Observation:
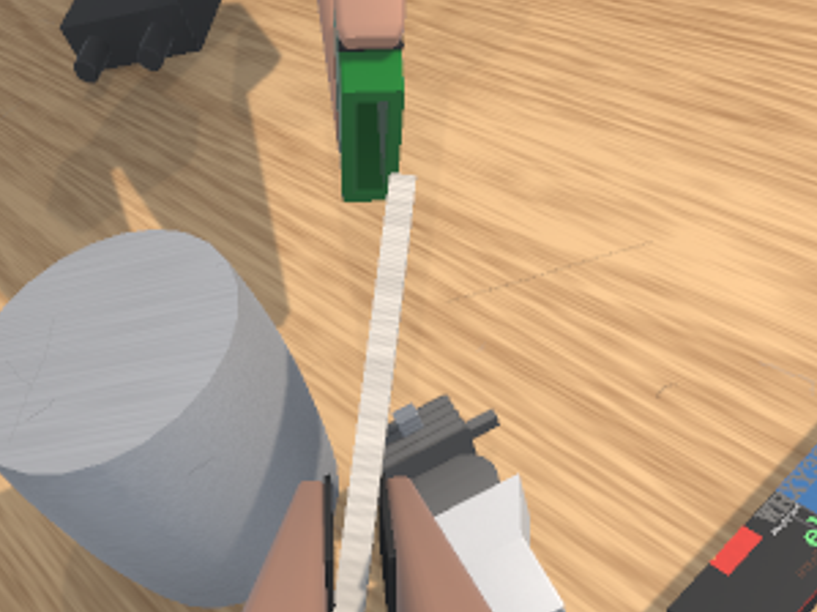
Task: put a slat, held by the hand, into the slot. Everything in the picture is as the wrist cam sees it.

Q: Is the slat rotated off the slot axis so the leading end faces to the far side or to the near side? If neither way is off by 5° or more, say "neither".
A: neither
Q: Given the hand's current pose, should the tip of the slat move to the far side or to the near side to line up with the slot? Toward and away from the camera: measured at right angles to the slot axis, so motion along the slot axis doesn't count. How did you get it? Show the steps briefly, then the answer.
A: Leading end at [399, 216], slot at [371, 151]
Gap along the axis ≈ 17.9 mm
Pushed straight in, it lands at [393, 128]
Its miss has a component of 21.2 px to the near side
Scale that way ≈ 4.09 px/mm
Offset = 21.2 / 4.09 = 5.2 mm
Answer: Far side
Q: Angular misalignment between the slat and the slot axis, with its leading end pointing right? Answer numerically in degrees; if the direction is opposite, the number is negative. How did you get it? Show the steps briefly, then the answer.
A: Leading end at [399, 216]
50 mm back along its center line: [363, 503]
If it were straight, that would be at [420, 505]
The difference has a component of 55.9 px left
At about 6.78 px/mm, that's 55.9 / 6.78 = 8.2 mm
Its tail end leans asin(8.2 / 50) = 9° that way, so its leading end points right
Answer: 9
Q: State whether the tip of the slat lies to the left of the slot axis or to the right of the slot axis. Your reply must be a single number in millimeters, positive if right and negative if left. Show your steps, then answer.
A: Leading end at [399, 216], slot at [371, 151]
Gap along the axis ≈ 17.9 mm
Pushed straight in, it lands at [393, 128]
Its miss has a component of 23.7 px right
Scale that way ≈ 5.75 px/mm
Offset = 23.7 / 5.75 = 4.1 mm
Answer: 4.1
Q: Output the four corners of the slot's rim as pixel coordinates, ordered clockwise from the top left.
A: [357, 104], [387, 103], [382, 191], [356, 192]
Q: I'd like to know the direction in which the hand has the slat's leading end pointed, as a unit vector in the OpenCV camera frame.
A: [0.12, -0.95, 0.29]
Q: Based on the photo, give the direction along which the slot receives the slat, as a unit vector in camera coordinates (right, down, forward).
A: [-0.04, -0.95, 0.29]
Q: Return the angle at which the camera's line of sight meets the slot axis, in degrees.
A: 50°
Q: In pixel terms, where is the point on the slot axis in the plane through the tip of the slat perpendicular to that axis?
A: [376, 237]
